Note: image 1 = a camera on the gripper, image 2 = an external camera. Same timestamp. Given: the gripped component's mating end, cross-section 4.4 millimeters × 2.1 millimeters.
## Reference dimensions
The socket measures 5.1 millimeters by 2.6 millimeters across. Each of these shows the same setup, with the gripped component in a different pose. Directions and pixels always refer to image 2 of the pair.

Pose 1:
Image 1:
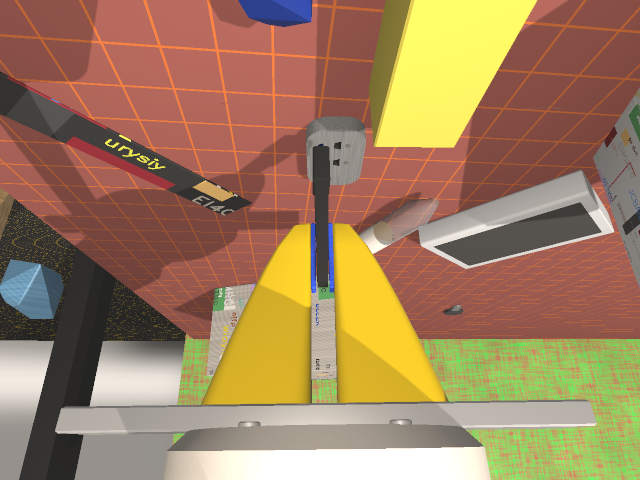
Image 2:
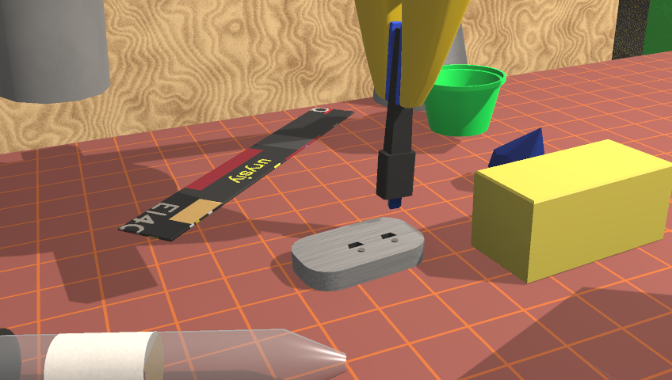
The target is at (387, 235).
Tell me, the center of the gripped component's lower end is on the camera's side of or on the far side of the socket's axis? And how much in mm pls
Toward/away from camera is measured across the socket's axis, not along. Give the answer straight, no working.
Far side, 9 mm

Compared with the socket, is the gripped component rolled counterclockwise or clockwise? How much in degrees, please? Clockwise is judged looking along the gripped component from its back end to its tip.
Clockwise, 1°

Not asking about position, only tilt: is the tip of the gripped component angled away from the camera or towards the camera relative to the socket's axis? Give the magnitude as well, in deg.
Towards, 3°
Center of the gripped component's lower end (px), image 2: (393, 207)

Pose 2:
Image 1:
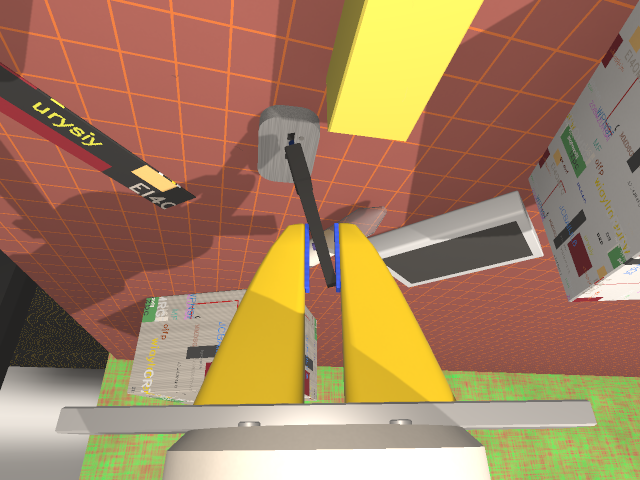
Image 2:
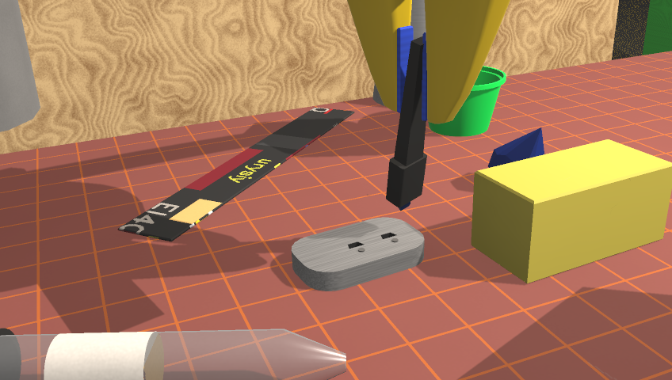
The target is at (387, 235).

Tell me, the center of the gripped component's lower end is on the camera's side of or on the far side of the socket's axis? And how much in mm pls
Far side, 3 mm

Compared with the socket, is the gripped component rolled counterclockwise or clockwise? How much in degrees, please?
Counterclockwise, 14°

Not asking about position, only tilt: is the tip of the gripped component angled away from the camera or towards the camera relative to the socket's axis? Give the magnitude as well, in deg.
Away, 15°
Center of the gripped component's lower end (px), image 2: (402, 207)

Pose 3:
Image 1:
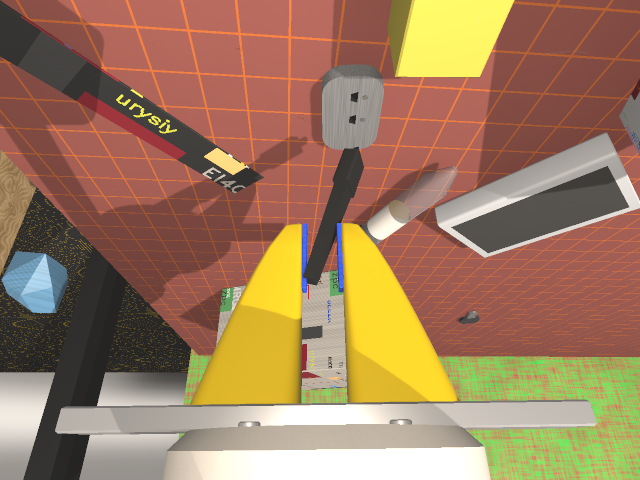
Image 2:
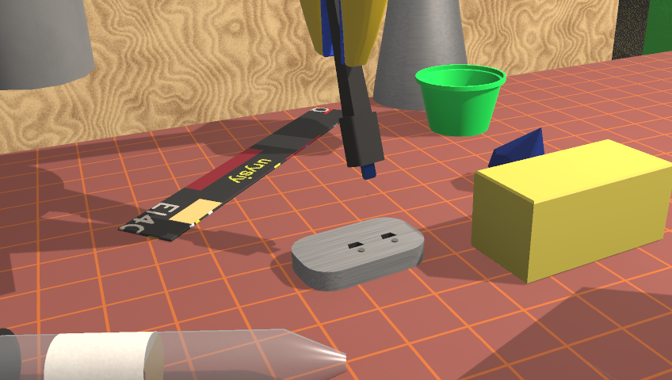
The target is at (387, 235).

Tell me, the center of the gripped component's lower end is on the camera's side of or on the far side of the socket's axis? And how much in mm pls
Camera's side, 4 mm

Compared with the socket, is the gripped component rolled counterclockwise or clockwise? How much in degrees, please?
Counterclockwise, 16°

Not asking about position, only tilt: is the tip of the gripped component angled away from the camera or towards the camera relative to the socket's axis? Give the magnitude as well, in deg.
Towards, 16°
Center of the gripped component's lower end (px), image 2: (368, 178)

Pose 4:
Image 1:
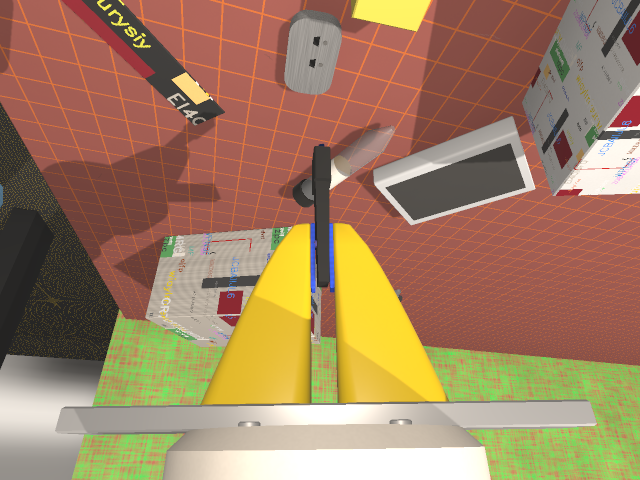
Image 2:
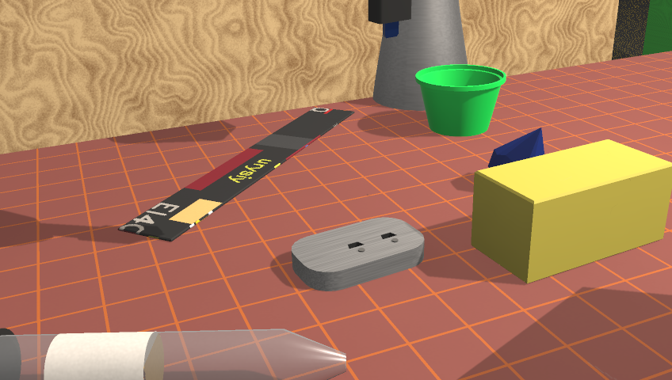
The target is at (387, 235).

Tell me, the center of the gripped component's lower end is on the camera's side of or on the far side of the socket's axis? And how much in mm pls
Camera's side, 3 mm

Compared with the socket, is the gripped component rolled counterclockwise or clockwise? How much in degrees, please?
Counterclockwise, 4°

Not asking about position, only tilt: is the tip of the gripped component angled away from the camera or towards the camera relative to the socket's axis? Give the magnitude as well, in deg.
Away, 2°
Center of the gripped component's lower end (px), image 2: (389, 36)

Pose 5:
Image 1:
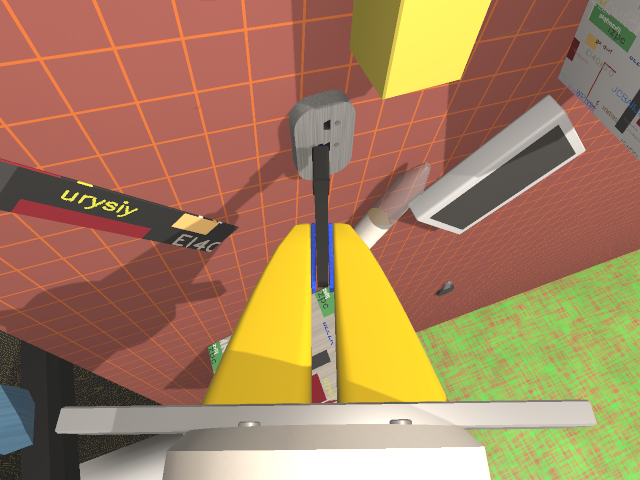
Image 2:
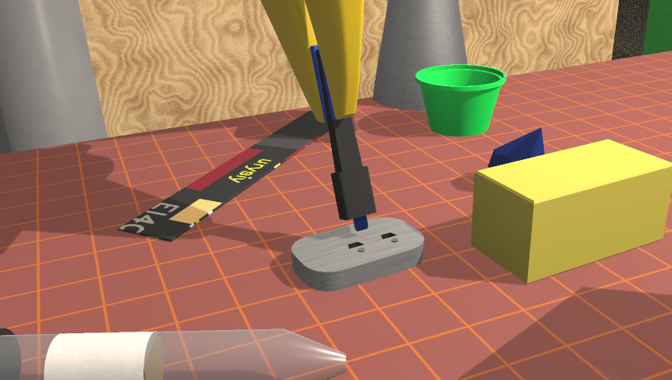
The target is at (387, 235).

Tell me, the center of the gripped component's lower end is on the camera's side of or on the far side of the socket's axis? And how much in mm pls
Camera's side, 1 mm

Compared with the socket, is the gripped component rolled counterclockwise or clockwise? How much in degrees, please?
0°

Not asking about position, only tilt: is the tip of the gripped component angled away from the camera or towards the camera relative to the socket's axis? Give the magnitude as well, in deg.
Towards, 17°
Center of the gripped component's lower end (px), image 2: (360, 229)
